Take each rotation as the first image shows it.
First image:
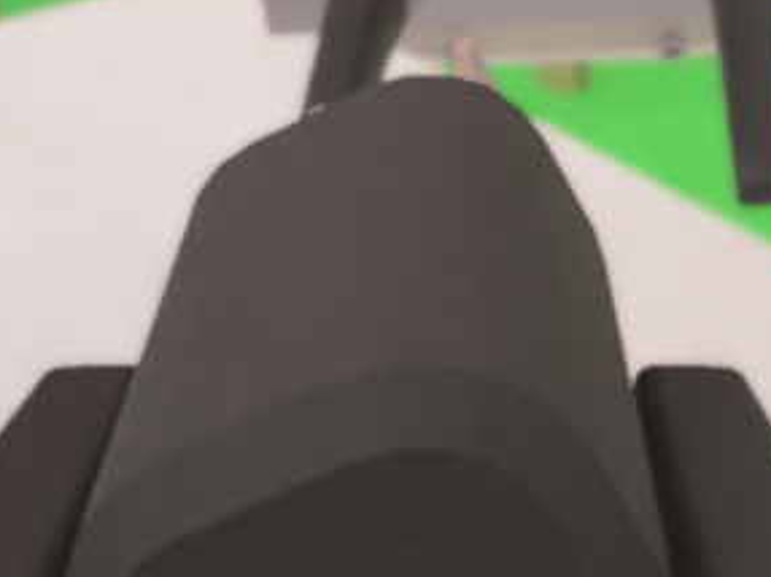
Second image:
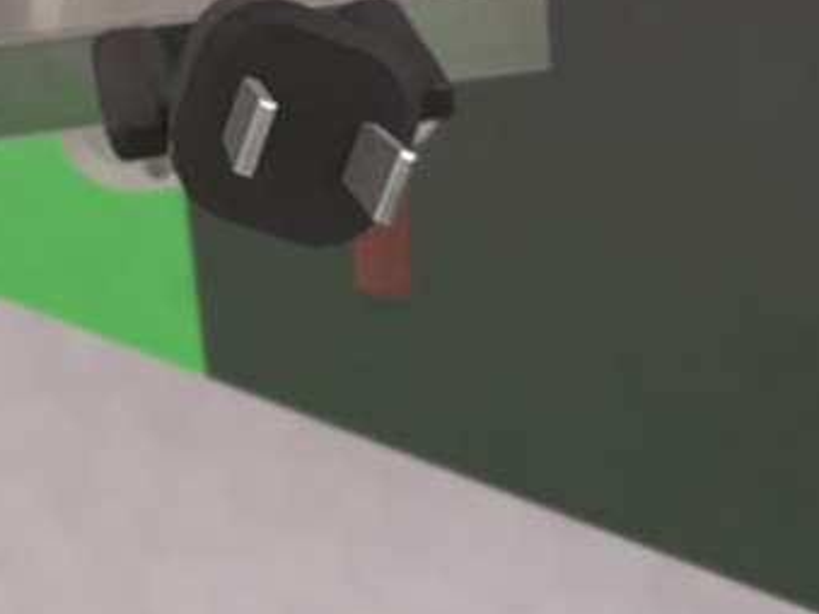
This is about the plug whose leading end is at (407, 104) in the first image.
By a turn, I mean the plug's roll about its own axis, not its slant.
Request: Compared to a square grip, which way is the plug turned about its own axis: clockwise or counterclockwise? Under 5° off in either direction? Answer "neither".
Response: counterclockwise
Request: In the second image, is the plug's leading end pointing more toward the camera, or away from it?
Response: toward
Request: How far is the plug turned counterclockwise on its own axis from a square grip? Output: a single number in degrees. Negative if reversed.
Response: 27
